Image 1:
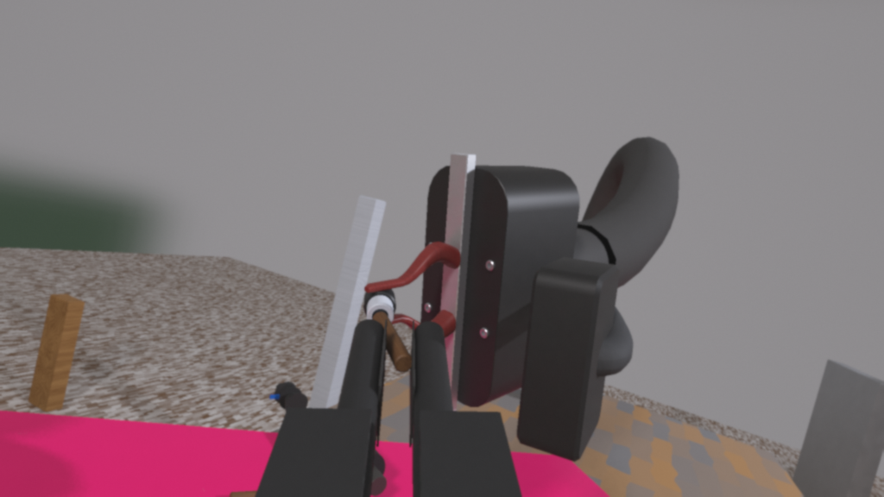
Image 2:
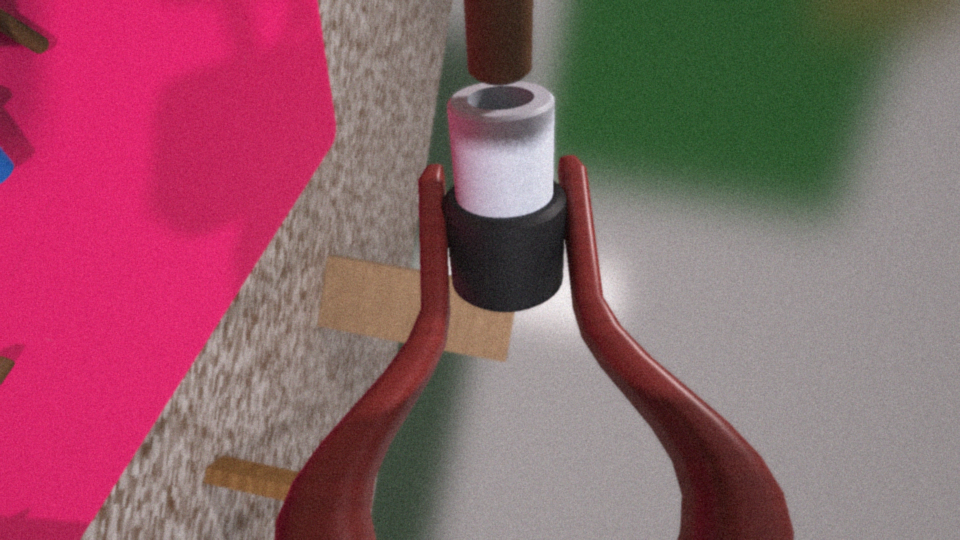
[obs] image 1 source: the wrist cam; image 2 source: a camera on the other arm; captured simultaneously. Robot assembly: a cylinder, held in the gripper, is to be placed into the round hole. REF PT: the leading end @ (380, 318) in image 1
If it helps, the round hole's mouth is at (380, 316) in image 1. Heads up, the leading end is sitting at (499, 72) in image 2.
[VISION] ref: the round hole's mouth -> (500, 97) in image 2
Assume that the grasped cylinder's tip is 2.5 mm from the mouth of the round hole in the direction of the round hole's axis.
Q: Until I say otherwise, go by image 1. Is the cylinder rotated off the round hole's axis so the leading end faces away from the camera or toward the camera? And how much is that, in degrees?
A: 0 degrees

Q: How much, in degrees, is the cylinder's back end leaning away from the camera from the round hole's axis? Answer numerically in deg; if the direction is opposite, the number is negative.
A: 0

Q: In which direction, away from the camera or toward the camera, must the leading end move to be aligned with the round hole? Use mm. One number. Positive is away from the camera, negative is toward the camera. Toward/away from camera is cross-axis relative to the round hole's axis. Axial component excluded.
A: 0

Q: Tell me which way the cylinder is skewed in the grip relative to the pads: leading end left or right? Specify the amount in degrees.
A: 14 degrees left

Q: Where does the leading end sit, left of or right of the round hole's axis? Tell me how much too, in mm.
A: 0 mm

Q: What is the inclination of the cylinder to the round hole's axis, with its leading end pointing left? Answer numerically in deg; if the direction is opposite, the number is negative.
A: 10

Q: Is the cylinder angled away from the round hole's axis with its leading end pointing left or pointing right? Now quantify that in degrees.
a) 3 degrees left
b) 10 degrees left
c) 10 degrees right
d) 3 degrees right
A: b

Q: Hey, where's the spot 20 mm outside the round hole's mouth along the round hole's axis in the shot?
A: (381, 335)

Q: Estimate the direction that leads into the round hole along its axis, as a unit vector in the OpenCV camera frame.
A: [-0.14, -0.23, 0.96]

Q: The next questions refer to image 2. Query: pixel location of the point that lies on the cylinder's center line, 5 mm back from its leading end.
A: (498, 23)

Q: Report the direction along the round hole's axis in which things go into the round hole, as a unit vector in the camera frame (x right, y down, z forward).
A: [0.06, 0.80, 0.59]

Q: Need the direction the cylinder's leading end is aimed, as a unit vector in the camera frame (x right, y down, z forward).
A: [0.05, 0.69, 0.72]

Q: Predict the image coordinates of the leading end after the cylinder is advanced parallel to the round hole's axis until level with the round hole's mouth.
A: (500, 96)

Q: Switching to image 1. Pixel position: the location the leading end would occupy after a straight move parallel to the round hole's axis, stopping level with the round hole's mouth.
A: (379, 316)

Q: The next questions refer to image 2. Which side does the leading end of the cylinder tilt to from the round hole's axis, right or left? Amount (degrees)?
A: 1 degree left

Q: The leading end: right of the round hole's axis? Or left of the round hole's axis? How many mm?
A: 0 mm
